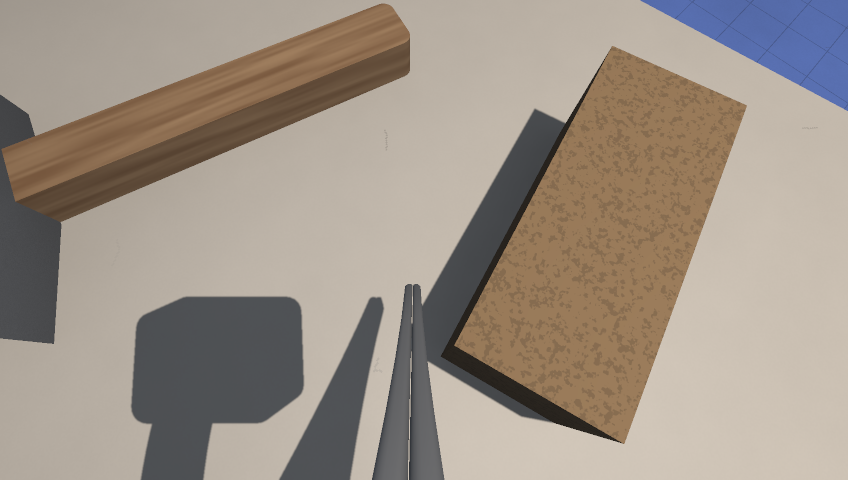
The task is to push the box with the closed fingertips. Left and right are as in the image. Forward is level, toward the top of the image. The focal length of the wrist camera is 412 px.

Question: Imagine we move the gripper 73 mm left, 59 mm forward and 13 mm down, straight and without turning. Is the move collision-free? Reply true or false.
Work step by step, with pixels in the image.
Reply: Path of the gripper's tip: [412, 290] to [212, 134]
Height above the table: 44 mm to 30 mm
Nothing is in the way.
Answer: true
